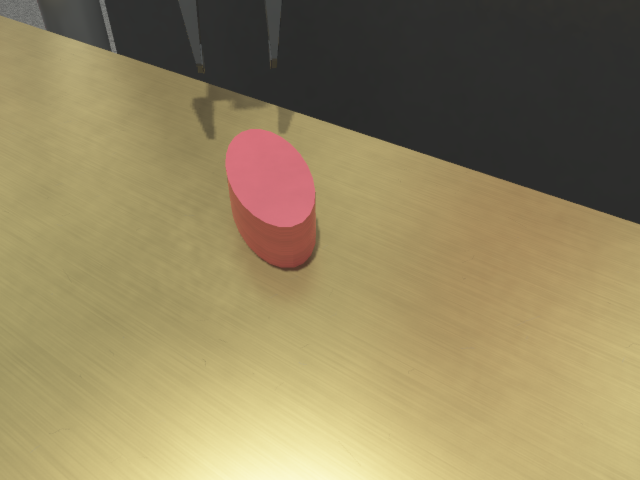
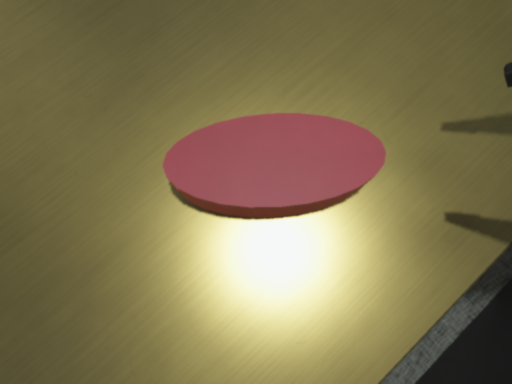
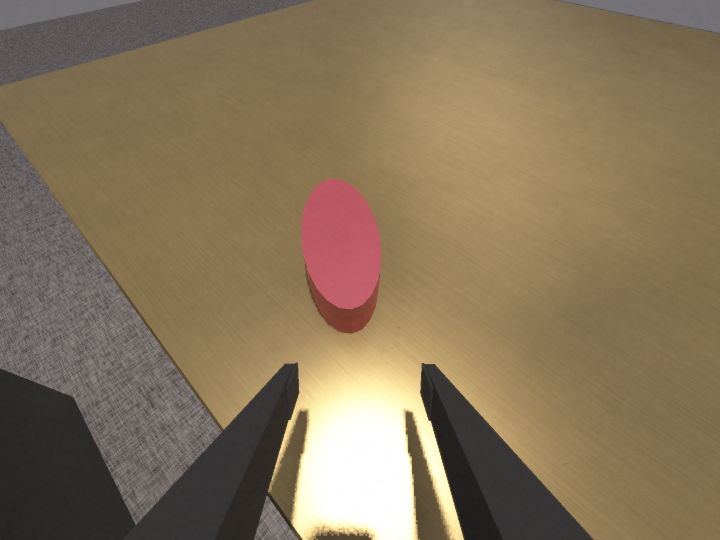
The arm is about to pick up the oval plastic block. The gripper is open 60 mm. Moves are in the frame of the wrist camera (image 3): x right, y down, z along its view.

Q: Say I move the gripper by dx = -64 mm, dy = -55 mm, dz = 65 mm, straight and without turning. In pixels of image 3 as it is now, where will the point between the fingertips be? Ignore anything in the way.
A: [267, 267]

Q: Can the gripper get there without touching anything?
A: Yes.

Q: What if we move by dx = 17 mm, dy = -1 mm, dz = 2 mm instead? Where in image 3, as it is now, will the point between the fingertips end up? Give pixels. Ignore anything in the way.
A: [392, 374]

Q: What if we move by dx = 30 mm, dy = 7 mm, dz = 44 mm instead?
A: [407, 365]

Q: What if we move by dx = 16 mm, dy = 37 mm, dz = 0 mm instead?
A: [392, 452]

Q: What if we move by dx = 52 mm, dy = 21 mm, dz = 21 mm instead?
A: [453, 403]
